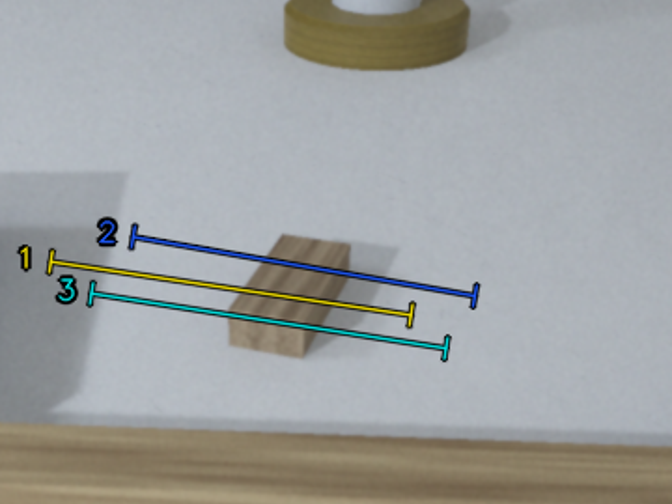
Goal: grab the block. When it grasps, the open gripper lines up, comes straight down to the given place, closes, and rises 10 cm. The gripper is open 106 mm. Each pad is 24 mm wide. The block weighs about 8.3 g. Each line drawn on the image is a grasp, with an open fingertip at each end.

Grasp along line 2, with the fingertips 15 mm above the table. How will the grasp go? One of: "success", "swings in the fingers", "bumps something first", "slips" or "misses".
misses
